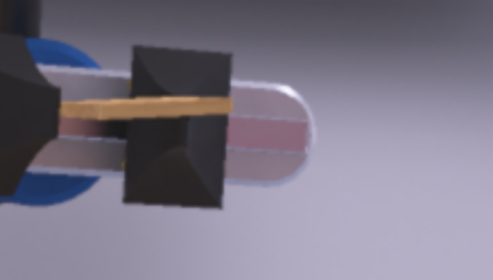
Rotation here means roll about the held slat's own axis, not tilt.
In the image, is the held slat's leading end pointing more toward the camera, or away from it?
Toward
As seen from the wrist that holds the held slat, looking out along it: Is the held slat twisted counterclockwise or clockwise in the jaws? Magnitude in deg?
Clockwise, 7°
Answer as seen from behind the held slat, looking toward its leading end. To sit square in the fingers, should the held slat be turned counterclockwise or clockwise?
Counterclockwise
